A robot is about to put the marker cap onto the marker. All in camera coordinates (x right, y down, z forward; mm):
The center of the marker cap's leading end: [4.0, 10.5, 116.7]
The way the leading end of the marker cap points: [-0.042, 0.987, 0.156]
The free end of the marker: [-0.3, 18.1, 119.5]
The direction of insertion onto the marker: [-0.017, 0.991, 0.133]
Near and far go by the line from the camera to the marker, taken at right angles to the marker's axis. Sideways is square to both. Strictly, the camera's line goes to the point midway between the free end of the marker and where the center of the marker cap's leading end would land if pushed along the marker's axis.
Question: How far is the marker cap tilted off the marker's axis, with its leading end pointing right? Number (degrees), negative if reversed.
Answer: -1
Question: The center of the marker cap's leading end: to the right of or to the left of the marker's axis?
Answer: Right
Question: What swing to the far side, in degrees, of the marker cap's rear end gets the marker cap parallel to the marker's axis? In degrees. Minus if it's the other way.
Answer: 1
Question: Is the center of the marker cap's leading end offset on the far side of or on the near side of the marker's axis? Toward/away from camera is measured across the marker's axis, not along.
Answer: Near side
